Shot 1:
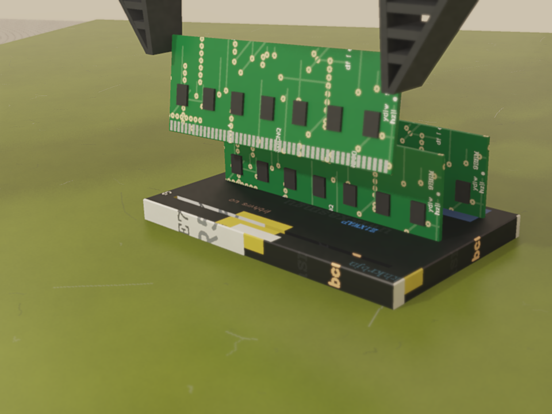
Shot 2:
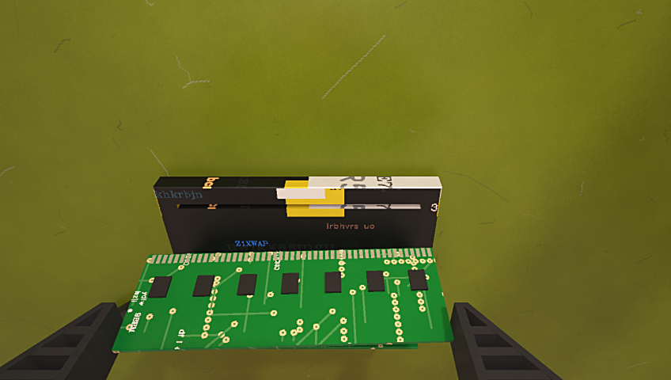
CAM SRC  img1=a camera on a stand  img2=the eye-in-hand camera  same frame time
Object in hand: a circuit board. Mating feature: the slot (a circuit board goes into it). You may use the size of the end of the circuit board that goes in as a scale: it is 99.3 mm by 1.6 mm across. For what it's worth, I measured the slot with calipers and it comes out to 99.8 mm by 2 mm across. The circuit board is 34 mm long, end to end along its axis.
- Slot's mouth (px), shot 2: [299, 206]
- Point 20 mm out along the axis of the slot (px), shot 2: [294, 238]
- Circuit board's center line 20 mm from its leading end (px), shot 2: [288, 302]
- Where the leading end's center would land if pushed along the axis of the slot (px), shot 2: [299, 206]
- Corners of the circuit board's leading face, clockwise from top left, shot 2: [156, 254], [424, 247], [423, 250], [158, 257]
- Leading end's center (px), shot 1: [268, 150]
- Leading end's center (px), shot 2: [292, 252]
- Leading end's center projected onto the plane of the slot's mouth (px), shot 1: [271, 227]
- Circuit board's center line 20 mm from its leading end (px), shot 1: [272, 88]

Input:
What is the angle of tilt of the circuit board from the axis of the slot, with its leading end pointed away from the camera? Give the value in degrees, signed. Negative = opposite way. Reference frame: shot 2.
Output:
-9
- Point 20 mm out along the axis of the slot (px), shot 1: [269, 171]
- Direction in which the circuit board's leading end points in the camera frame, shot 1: [-0.06, 0.98, 0.21]
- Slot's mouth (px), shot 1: [270, 227]
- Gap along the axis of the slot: 27.2 mm
